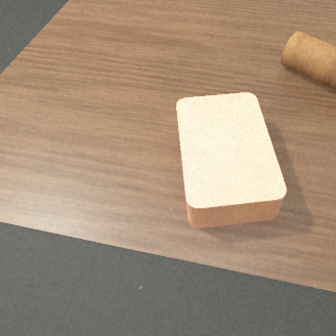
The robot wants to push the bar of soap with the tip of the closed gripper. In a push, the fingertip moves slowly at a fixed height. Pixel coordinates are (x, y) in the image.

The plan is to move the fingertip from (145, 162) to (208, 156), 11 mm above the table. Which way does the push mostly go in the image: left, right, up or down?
right

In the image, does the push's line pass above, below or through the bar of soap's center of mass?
Through it

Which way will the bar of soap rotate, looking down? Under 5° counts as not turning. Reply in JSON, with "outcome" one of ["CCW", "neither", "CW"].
{"outcome": "neither"}
